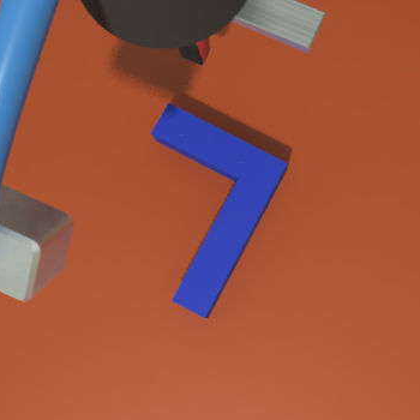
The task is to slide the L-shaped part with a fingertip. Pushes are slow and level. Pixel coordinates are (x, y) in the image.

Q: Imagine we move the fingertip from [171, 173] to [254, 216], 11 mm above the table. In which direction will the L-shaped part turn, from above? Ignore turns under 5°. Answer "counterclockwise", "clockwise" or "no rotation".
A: no rotation
